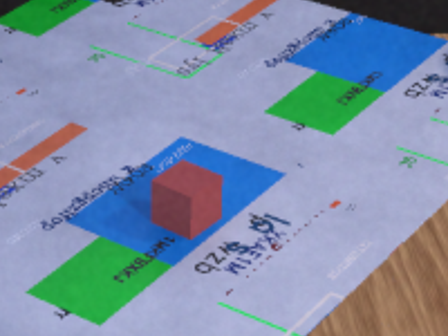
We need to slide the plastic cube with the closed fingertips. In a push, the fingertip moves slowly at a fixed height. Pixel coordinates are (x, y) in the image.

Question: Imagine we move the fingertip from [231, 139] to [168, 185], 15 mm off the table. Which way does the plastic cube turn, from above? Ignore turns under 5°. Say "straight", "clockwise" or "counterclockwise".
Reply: counterclockwise
